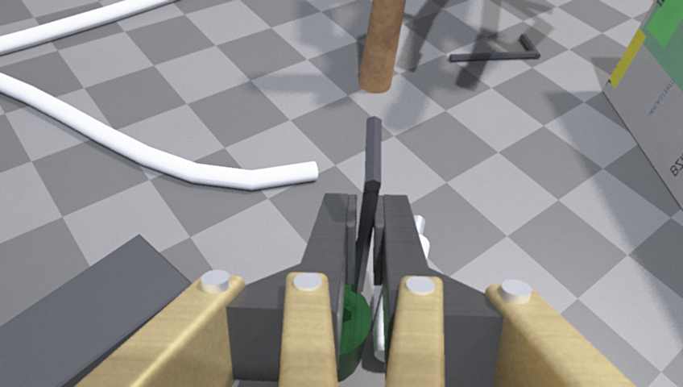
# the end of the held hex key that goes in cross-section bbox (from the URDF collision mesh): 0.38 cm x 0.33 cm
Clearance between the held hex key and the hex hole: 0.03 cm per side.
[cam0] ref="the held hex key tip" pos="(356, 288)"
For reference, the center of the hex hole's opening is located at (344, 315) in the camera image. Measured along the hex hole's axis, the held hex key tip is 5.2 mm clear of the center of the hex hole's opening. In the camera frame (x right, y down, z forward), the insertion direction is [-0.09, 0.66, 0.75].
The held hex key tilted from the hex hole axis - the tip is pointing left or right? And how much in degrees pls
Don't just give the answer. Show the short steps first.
Tip at (356, 288)
30 mm back along its center line: (366, 225)
If it were straight, that would be at (372, 220)
The difference has a component of 5.2 px left
At about 4.4 px/mm, that's 5.2 / 4.4 = 1.2 mm
Its top leans asin(1.2 / 30) = 2° that way, so its tip points right
Answer: Right, 2 deg
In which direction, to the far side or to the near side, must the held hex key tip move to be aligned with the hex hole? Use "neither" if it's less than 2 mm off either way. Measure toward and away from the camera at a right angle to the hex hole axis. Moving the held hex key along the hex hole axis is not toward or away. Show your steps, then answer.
Tip at (356, 288), hex hole at (344, 315)
Gap along the axis ≈ 5.2 mm
Pushed straight in, it lands at (354, 298)
Its miss has a component of 18.7 px to the far side
Scale that way ≈ 3.23 px/mm
Offset = 18.7 / 3.23 = 5.8 mm
Answer: Near side
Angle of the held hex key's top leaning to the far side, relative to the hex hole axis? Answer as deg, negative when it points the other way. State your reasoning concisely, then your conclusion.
If it were straight, the held hex key would be seen about 32° from end-on
It's seen about 29° from end-on
Its top leans 32 - 29 = 3° to the near side, so its tip points to the far side
Answer: -3
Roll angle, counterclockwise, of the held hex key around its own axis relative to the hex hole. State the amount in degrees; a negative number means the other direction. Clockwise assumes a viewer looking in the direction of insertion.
3
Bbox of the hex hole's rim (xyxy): [336, 307, 351, 322]
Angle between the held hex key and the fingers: 63 deg
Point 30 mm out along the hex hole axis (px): (357, 251)
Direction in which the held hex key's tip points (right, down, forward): [-0.04, 0.62, 0.78]
